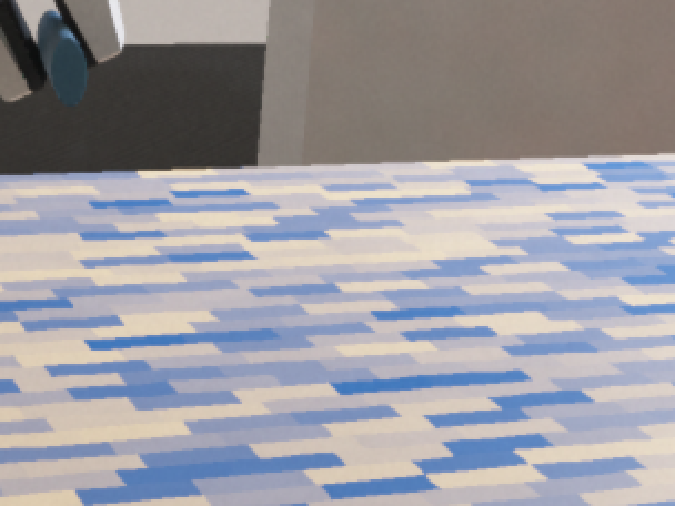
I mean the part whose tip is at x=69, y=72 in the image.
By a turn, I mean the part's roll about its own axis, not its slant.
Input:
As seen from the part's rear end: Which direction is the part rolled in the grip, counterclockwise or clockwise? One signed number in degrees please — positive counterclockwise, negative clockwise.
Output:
21.4
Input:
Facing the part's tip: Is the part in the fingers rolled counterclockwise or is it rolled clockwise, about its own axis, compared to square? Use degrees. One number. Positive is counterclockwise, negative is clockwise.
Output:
-21.4
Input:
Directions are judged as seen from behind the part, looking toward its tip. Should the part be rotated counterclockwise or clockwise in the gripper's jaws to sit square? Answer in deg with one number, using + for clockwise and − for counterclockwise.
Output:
21.4
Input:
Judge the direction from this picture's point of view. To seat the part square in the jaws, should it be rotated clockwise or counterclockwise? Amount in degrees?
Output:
counterclockwise, 21.4 degrees
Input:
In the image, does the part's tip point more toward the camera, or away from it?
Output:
toward
